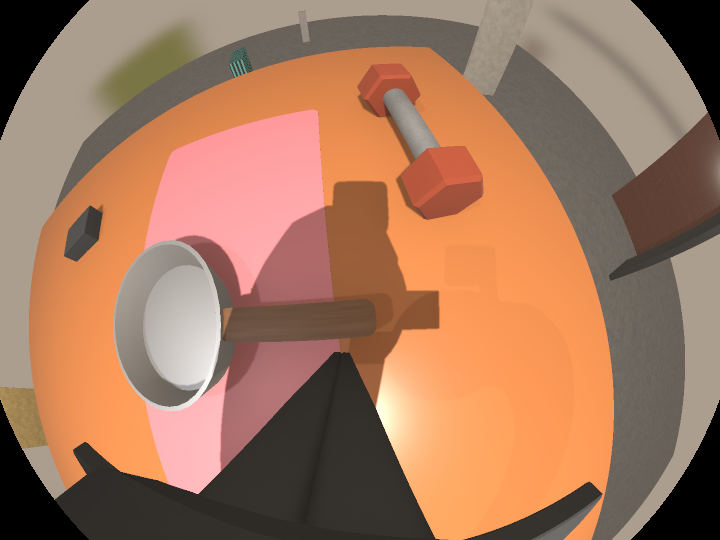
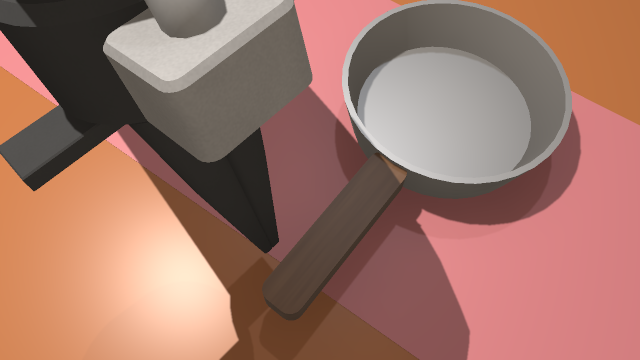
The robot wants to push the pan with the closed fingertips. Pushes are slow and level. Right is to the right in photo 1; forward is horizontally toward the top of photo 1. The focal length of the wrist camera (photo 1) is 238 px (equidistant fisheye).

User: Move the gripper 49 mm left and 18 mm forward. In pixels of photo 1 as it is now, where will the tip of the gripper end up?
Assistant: (262, 324)

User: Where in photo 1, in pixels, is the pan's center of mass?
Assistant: (180, 326)

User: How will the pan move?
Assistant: It slides, and turns counterclockwise by about 10° (seen from above).

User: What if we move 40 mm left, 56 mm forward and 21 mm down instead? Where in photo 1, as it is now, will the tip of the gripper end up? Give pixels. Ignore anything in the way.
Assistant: (290, 273)

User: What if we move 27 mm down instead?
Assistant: (344, 354)
